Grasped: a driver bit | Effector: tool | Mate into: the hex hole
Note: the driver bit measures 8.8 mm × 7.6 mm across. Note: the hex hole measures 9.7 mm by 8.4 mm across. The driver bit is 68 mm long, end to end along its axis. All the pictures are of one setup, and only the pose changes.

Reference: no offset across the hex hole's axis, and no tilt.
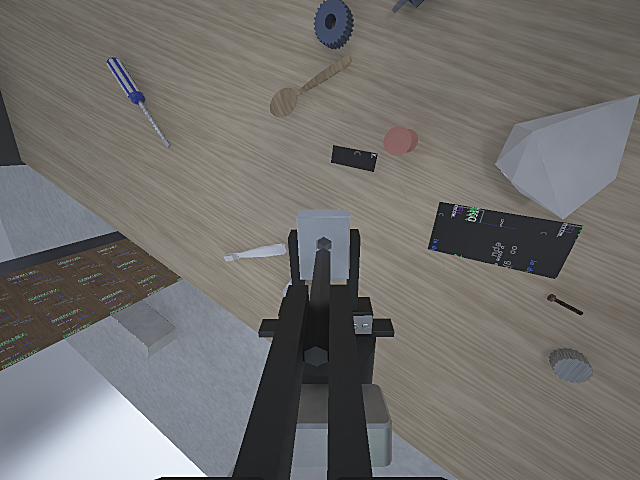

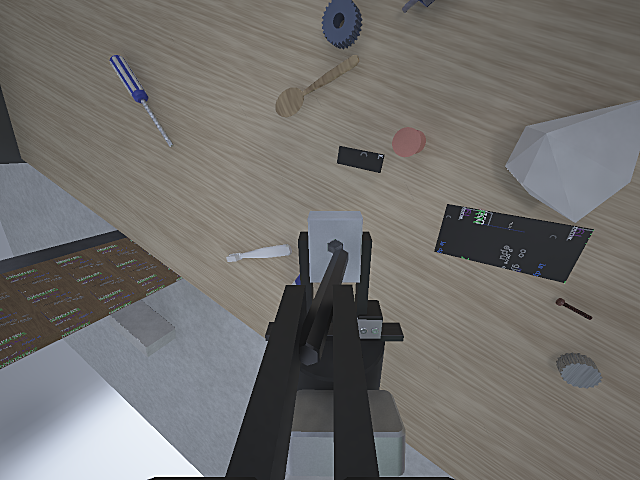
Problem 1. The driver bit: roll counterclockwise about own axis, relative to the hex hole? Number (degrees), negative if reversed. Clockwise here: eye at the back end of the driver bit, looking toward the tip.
0
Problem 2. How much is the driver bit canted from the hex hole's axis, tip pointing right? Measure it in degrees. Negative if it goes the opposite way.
10
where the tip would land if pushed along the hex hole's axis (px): (340, 247)
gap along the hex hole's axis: 11.2 mm

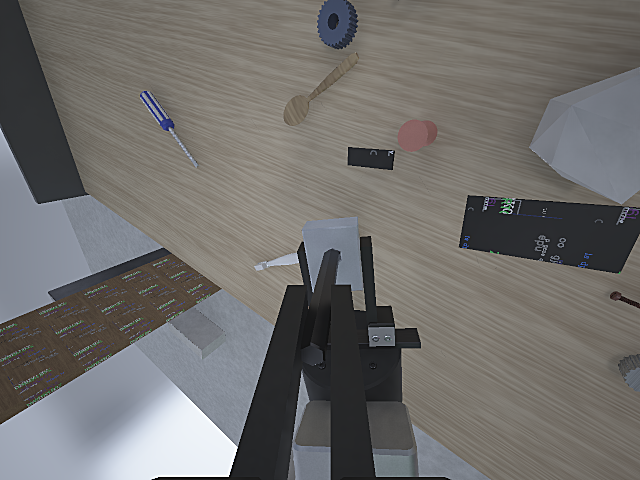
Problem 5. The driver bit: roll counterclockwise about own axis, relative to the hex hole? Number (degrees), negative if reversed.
-5
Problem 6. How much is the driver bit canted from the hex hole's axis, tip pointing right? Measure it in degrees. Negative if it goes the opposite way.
-1
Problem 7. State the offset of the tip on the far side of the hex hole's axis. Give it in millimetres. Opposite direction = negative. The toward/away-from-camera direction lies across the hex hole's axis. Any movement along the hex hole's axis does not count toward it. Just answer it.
-2.9
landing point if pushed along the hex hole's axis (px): (332, 251)
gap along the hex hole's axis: 5.6 mm

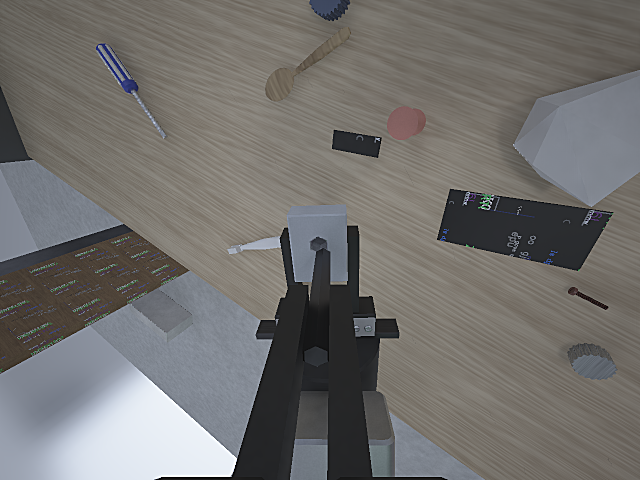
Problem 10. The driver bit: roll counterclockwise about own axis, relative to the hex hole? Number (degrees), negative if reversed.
-2
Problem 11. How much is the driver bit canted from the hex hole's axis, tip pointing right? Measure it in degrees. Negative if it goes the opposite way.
-1
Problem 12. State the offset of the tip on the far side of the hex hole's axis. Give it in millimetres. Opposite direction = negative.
4.6
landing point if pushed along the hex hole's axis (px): (323, 253)
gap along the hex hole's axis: 1.4 mm

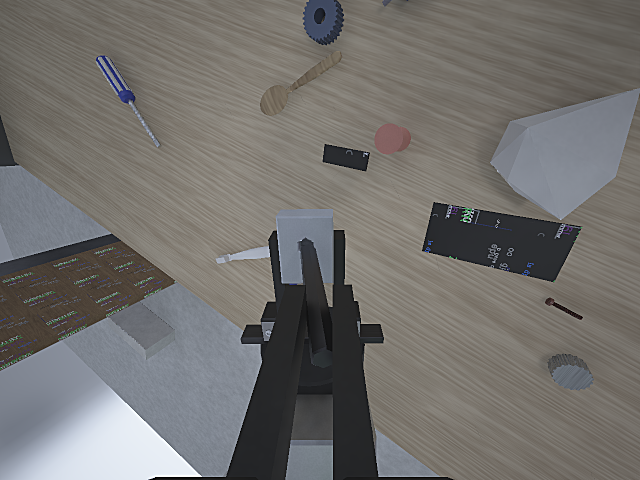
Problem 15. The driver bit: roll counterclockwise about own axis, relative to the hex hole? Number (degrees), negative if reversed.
-7
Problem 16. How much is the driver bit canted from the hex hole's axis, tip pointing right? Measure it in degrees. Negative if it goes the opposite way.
-10
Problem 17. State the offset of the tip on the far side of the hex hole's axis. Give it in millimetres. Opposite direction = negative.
-0.4
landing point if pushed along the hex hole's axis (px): (308, 246)
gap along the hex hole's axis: 6.0 mm

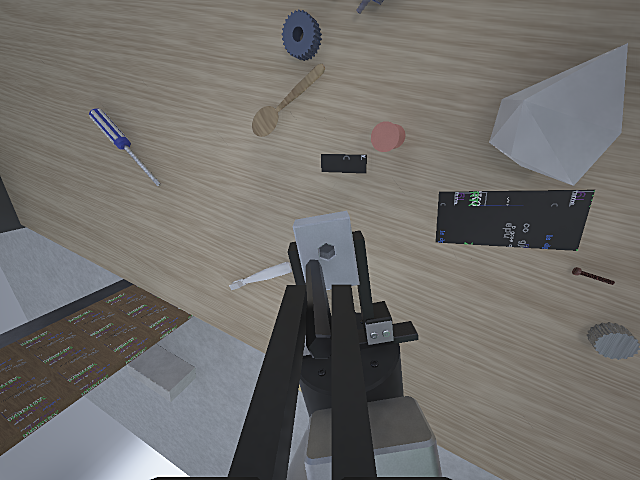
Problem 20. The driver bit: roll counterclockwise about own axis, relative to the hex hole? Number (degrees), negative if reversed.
14
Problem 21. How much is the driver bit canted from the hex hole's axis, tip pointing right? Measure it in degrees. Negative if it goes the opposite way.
-3
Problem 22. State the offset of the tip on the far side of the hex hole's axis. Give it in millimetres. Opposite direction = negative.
6.9
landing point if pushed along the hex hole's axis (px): (313, 263)
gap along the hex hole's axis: 3.1 mm

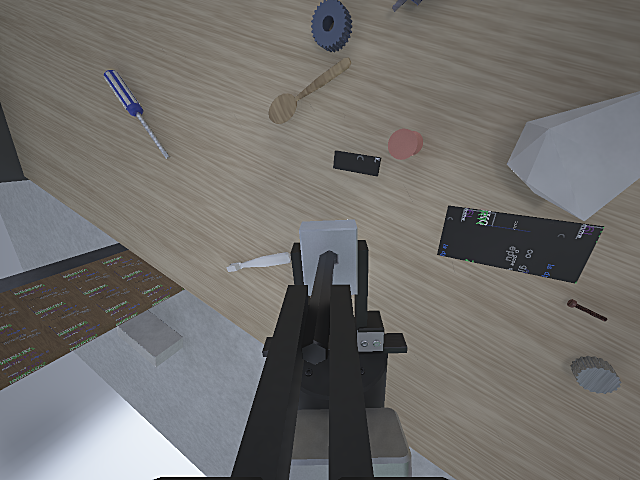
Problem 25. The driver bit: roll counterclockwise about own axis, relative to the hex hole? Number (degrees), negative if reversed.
-2
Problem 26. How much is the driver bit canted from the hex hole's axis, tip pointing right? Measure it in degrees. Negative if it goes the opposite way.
2
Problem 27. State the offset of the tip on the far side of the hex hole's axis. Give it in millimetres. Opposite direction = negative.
-0.9
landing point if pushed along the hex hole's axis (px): (327, 257)
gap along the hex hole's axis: 1.3 mm

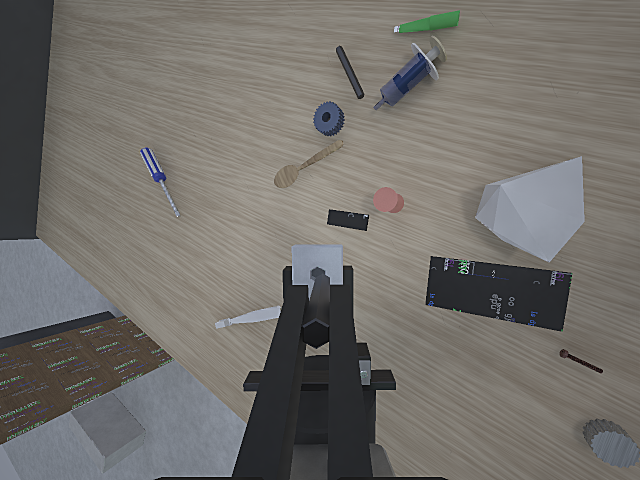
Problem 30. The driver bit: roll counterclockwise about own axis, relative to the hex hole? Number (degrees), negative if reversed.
0
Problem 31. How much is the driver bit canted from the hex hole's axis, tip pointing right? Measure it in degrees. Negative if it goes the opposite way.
0
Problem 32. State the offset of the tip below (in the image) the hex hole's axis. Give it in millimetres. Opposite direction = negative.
0.9
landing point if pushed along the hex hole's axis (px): (323, 276)
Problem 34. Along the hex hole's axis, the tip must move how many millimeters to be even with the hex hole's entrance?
Hard to tell from nearly end-on: about 0 to 16 mm. A look from the side would settle it.
